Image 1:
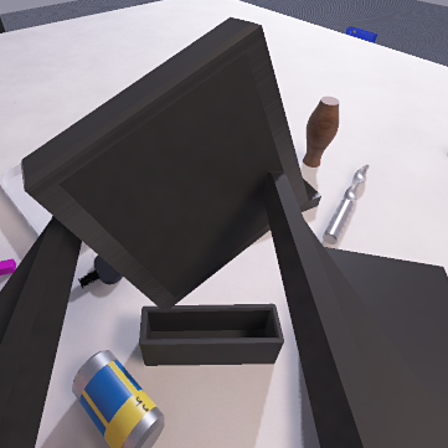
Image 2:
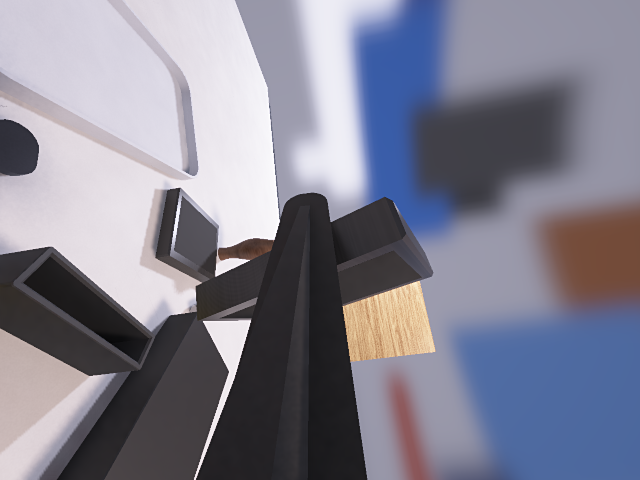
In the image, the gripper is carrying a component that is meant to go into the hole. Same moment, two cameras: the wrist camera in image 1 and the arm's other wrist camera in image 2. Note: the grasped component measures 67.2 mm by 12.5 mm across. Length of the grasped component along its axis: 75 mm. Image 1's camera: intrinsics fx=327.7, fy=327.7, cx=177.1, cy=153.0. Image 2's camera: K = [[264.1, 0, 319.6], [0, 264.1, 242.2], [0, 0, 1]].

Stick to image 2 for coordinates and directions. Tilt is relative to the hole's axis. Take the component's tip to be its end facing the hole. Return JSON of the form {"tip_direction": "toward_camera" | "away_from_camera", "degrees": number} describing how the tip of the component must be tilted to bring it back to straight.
{"tip_direction": "toward_camera", "degrees": 20}
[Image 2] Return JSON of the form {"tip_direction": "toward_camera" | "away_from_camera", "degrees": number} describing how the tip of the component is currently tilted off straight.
{"tip_direction": "away_from_camera", "degrees": 20}
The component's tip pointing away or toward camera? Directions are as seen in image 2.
away
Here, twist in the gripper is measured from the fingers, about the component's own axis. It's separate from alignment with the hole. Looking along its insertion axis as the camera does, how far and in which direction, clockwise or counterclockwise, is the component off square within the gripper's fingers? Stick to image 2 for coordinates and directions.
It's 28° counterclockwise off square in the fingers.
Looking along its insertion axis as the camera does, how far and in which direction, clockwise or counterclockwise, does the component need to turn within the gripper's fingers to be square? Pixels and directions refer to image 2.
It needs to turn 28° clockwise in the fingers.
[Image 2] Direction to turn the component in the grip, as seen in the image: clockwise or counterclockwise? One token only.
clockwise
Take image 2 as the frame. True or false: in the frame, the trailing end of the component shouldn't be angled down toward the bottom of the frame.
False
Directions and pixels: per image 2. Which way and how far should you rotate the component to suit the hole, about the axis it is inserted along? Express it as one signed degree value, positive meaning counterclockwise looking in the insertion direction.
-27°
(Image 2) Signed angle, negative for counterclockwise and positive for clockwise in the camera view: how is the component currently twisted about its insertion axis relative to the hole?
-27°
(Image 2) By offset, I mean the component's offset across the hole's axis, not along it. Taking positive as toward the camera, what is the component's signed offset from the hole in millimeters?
-2 mm
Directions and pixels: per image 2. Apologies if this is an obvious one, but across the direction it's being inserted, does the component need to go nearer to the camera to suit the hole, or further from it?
nearer
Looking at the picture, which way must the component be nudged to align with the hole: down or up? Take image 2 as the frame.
Up
